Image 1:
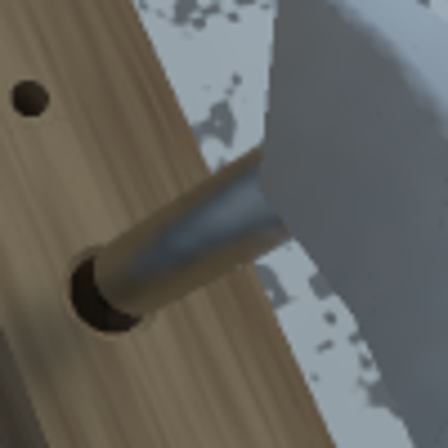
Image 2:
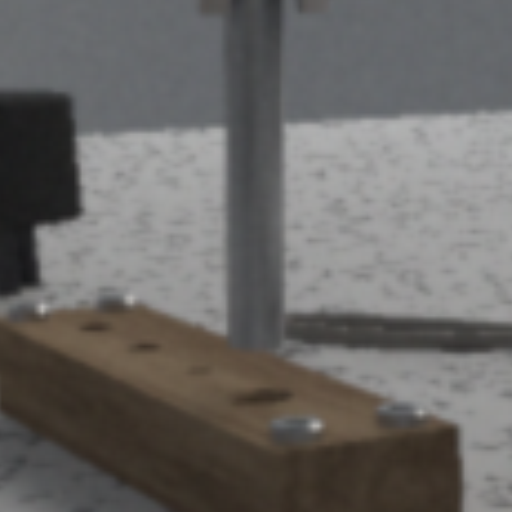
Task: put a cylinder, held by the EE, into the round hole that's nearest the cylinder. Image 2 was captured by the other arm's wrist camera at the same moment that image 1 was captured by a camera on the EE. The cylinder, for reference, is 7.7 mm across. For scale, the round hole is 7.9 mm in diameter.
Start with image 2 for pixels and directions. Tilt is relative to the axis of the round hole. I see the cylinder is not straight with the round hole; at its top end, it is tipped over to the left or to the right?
It is tipped to the right.
